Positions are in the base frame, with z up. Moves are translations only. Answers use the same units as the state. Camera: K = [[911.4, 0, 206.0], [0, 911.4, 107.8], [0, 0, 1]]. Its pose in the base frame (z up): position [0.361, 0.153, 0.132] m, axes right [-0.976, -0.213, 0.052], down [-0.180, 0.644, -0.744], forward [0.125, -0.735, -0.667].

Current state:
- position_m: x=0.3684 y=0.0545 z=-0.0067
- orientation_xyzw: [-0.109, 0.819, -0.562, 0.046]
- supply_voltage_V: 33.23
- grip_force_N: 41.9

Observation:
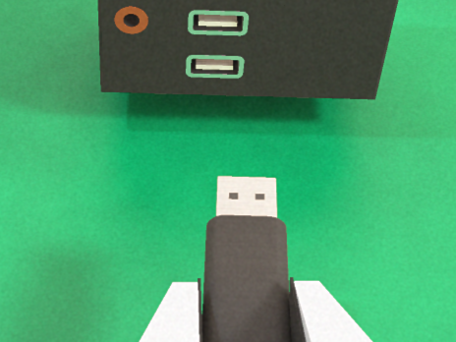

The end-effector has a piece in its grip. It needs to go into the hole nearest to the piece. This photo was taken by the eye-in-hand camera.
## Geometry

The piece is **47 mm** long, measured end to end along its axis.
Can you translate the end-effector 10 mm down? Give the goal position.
x=0.3684 y=0.0545 z=-0.0167
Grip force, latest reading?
41.9 N
